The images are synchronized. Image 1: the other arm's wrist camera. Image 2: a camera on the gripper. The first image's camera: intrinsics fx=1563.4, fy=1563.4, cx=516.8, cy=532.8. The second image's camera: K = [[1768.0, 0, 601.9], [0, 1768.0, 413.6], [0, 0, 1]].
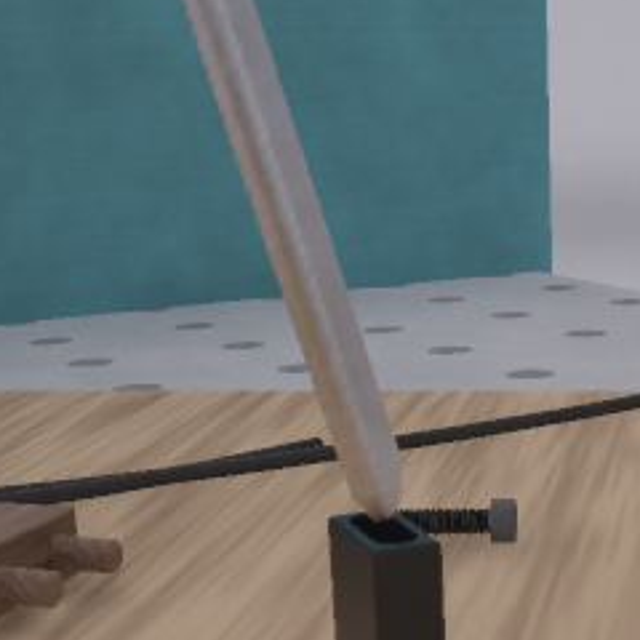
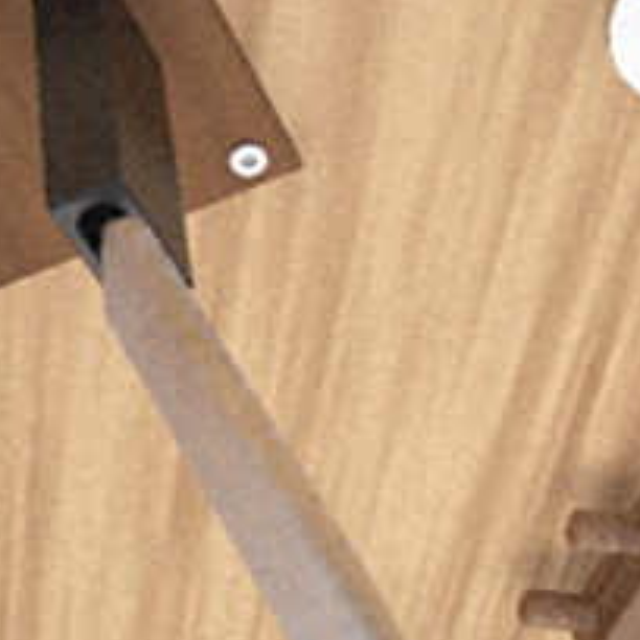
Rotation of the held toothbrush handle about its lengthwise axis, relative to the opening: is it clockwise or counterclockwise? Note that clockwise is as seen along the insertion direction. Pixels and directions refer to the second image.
Clockwise
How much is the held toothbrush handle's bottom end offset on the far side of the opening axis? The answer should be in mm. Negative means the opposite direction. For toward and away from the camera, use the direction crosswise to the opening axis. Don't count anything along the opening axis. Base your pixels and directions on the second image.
-2.9
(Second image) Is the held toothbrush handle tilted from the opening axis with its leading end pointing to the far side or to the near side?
Far side
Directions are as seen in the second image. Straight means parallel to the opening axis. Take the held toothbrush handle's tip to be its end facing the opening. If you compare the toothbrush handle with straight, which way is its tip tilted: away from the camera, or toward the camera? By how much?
Away from the camera, 7.3 degrees
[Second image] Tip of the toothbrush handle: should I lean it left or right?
Right.
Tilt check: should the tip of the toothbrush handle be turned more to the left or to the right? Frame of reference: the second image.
right
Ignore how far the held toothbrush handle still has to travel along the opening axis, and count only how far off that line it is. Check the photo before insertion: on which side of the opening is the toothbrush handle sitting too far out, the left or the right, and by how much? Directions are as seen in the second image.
The left, 0.8 mm
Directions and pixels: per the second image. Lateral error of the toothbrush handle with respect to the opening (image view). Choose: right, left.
Left
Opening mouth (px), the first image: [382, 528]
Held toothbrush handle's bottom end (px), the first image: [386, 506]
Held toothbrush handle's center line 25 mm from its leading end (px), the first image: [318, 299]
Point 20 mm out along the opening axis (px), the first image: [373, 357]
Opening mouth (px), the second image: [122, 252]
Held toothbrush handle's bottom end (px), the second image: [114, 252]
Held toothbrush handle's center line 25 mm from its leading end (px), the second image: [198, 392]
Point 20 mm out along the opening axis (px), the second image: [137, 387]
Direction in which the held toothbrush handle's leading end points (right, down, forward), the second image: [-0.48, -0.56, 0.67]
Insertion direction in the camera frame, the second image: [-0.25, -0.70, 0.67]
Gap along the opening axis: 3.4 mm
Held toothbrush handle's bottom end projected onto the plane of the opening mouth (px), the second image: [112, 230]
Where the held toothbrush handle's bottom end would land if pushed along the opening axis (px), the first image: [388, 535]
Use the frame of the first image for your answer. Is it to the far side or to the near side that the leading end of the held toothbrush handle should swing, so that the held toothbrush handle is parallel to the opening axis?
Near side
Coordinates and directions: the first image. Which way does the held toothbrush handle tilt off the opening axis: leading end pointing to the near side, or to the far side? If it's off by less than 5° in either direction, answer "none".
Far side
